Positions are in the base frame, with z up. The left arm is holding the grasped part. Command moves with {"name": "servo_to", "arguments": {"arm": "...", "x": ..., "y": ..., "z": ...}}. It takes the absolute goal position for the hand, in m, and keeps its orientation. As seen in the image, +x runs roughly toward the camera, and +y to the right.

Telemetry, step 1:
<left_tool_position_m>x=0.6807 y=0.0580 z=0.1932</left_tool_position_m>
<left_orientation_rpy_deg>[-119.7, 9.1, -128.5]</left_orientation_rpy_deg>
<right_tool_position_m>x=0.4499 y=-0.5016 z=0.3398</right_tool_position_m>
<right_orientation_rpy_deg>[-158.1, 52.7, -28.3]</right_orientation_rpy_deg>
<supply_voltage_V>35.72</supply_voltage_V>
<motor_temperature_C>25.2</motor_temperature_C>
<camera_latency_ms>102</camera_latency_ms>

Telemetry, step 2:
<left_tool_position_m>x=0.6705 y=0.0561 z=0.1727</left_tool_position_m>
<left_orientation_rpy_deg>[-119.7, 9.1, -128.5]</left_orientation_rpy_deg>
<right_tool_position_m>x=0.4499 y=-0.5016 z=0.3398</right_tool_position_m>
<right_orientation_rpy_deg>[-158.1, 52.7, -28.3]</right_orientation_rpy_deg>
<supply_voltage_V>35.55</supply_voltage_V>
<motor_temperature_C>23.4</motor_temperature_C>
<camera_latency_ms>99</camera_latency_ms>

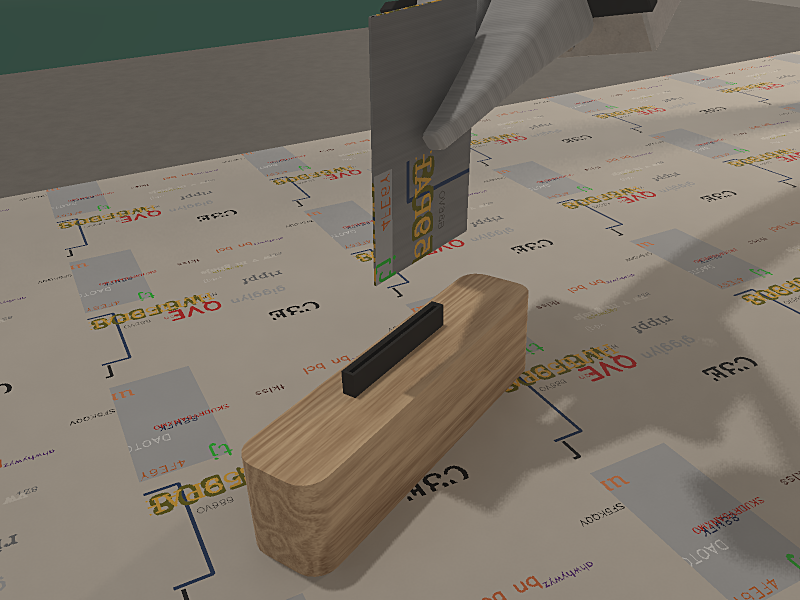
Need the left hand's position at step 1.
x=0.6807 y=0.0580 z=0.1932
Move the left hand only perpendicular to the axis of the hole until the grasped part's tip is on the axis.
{"name": "servo_to", "arguments": {"arm": "left", "x": 0.6730, "y": 0.0449, "z": 0.1727}}
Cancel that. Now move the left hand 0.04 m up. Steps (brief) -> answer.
Now at x=0.6705 y=0.0561 z=0.1727
Move by x=0.0000 y=0.0000 z=0.0400
x: 0.6705 + 0.0000 = 0.6705
y: 0.0561 + 0.0000 = 0.0561
z: 0.1727 + 0.0400 = 0.2127
Final answer: {"name": "servo_to", "arguments": {"arm": "left", "x": 0.6705, "y": 0.0561, "z": 0.2127}}
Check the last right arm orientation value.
[-158.1, 52.7, -28.3]
